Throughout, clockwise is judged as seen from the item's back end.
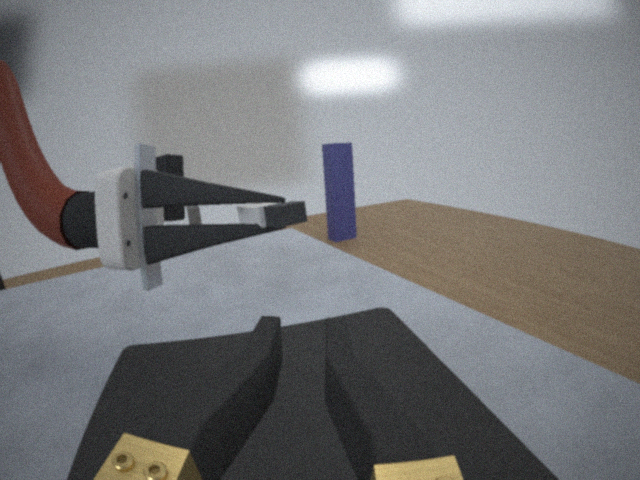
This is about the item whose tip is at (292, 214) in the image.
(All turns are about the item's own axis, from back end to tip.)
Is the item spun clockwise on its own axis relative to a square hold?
yes

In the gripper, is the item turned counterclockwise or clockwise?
clockwise
